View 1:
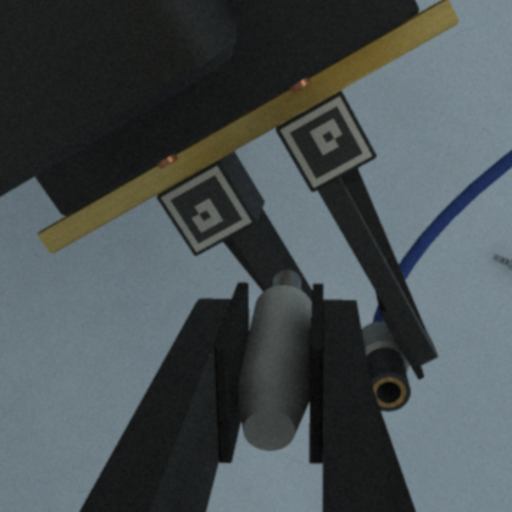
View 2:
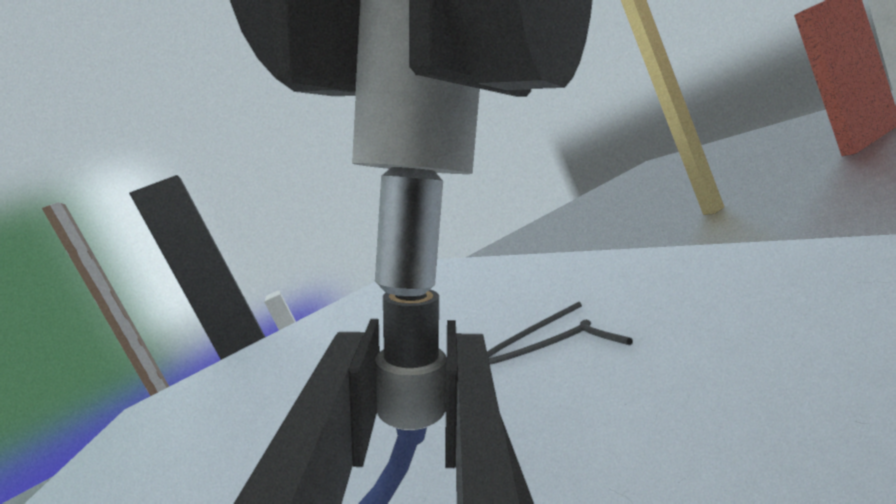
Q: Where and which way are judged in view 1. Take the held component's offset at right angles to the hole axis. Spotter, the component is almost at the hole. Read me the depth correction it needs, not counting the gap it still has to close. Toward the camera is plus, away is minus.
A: -36.3 mm

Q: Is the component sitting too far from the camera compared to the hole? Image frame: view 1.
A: No

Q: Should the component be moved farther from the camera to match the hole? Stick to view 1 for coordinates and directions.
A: Yes

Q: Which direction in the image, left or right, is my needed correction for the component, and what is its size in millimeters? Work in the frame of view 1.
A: Right, 20.1 mm

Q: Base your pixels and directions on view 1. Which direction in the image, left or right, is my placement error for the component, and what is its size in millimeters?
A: Left, 20.1 mm

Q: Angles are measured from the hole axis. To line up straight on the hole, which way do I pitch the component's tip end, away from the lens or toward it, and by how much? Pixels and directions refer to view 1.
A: Away from the lens, 7°

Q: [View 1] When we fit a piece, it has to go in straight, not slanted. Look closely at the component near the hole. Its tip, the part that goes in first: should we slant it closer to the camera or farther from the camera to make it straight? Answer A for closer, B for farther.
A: B

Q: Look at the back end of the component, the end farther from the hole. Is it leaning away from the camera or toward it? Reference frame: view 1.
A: Away
